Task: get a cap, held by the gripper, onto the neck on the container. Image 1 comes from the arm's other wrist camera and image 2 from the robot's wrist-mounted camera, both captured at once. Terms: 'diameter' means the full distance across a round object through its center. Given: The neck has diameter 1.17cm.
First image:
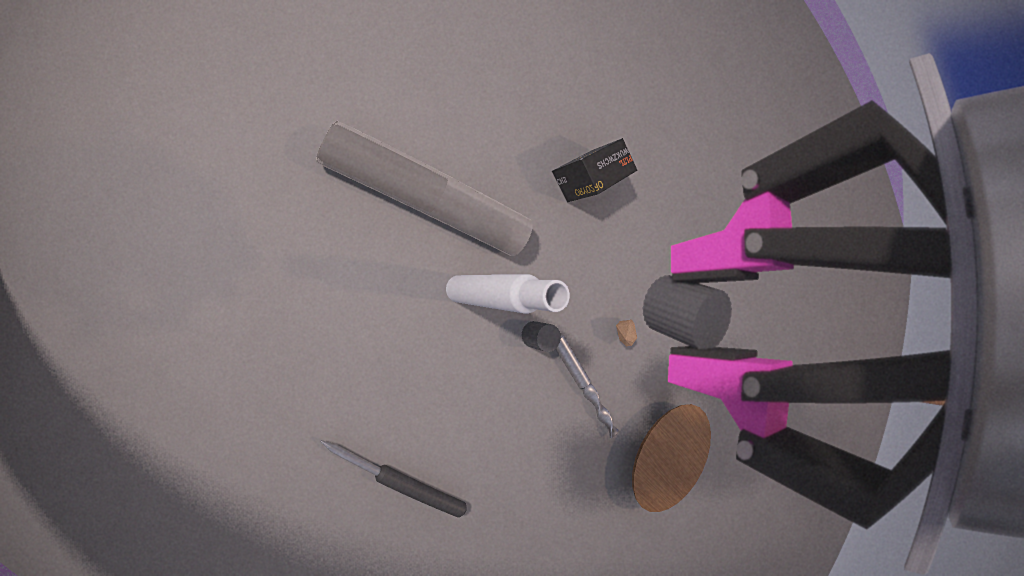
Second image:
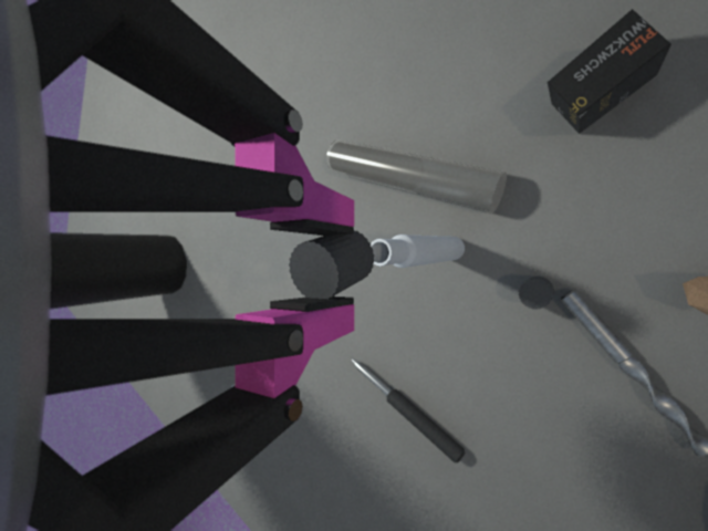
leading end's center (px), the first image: (663, 303)
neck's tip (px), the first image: (556, 296)
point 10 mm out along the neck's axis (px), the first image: (572, 297)
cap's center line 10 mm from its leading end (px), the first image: (687, 311)
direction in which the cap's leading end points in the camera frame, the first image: [-0.42, -0.22, 0.88]
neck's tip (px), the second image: (379, 252)
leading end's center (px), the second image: (350, 255)
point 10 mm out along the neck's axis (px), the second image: (367, 253)
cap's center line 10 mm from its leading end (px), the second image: (333, 263)
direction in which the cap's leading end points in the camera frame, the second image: [0.53, -0.26, 0.81]
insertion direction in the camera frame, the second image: [0.54, -0.06, 0.84]
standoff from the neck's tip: 0.041 m
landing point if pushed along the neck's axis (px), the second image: (404, 252)
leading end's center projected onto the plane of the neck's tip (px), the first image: (582, 297)
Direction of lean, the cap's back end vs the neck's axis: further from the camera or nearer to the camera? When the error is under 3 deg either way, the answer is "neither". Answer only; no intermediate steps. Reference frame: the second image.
neither
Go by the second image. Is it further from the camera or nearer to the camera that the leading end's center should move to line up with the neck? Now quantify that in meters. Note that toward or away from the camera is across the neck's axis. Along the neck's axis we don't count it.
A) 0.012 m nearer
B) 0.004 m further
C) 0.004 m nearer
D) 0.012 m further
D
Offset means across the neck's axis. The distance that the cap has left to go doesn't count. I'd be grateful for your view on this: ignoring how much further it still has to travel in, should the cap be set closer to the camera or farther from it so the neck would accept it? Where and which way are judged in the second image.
farther
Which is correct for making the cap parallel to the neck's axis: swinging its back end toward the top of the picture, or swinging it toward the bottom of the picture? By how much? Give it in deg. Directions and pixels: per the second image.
11 deg up
